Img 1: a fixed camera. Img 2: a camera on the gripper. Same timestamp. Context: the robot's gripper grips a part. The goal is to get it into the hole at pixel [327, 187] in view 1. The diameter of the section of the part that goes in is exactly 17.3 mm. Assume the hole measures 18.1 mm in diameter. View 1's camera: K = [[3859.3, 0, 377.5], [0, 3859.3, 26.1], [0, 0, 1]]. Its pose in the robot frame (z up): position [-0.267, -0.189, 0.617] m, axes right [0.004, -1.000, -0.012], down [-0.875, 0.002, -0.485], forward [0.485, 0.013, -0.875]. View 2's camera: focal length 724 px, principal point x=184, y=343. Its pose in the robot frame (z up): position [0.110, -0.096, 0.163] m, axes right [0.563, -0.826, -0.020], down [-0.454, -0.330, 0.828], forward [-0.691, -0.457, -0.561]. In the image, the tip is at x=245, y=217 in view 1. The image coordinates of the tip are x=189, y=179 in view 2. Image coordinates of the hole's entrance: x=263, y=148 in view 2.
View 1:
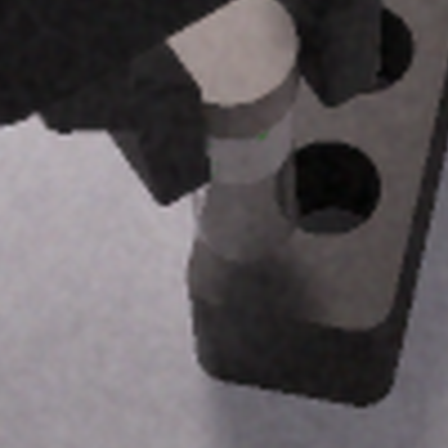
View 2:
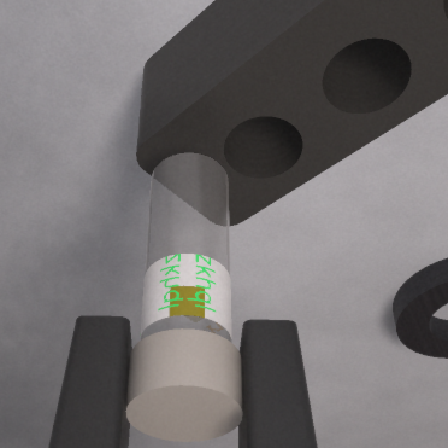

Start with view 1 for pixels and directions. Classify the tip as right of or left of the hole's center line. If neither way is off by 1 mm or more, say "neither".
Left
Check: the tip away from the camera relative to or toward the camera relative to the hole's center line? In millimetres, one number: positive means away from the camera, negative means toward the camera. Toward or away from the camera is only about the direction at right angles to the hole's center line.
-9.1
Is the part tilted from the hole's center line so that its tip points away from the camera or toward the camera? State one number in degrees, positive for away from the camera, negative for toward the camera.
0
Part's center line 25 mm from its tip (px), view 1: x=239, y=148
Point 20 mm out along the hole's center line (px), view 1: x=325, y=133
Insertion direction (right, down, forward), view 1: [0.01, 0.48, 0.87]
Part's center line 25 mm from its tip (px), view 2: x=187, y=265
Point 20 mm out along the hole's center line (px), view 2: x=266, y=211
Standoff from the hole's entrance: 9.6 mm
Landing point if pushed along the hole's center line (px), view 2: x=190, y=150
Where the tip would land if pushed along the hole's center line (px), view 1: x=248, y=242
